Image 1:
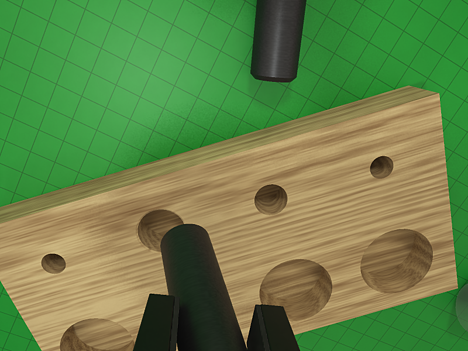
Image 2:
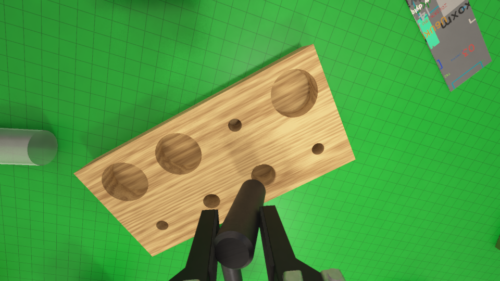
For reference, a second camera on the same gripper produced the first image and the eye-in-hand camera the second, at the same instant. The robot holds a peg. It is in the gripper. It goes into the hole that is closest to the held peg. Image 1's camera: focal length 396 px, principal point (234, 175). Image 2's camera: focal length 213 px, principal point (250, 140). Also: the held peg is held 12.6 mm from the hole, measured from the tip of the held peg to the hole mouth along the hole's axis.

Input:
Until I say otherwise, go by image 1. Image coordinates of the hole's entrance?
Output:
(161, 232)
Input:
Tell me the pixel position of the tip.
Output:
(184, 240)
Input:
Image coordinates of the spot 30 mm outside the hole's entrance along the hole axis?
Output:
(153, 273)
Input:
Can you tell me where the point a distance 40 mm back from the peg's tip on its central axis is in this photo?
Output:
(206, 327)
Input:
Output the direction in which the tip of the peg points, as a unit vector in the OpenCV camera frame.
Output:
[-0.27, -0.52, 0.81]
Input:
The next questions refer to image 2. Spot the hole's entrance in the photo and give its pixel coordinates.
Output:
(263, 175)
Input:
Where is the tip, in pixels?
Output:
(253, 190)
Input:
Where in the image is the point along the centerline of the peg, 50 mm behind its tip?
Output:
(239, 229)
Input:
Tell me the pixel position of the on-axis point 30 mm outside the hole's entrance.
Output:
(269, 198)
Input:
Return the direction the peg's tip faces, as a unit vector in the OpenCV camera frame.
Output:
[0.15, -0.17, 0.97]
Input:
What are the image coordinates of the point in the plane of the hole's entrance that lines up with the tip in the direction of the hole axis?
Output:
(251, 181)
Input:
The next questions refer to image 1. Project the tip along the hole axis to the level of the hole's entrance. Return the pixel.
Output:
(185, 225)
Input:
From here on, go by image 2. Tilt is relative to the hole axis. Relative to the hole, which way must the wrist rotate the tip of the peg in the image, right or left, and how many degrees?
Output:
Left, 11 degrees
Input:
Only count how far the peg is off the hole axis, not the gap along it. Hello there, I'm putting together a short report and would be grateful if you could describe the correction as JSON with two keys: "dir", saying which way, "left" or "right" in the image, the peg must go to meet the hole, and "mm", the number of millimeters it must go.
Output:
{"dir": "right", "mm": 10.0}
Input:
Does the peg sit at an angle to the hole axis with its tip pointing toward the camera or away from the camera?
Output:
away
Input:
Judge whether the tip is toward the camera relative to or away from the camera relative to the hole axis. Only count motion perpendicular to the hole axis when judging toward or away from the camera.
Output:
away
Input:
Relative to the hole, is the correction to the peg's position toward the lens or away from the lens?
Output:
Toward the lens
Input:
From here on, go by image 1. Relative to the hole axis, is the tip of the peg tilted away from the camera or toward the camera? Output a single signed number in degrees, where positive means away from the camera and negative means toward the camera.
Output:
-10
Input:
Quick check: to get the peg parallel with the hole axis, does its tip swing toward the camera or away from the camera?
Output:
away
